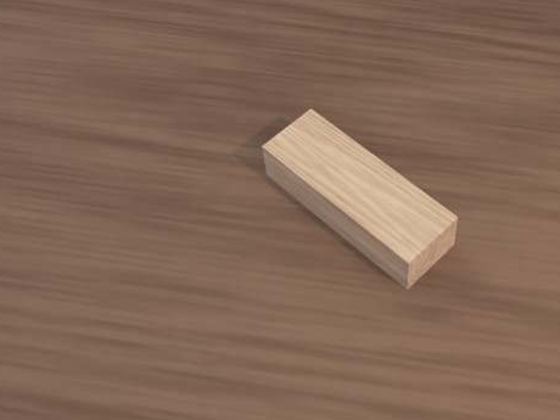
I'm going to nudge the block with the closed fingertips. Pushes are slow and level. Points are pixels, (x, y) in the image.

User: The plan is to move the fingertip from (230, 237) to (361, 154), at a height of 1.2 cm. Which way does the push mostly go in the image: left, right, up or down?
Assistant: right

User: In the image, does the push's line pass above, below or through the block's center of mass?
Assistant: Above it

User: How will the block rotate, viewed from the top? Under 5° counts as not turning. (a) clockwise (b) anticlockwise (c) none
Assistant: a
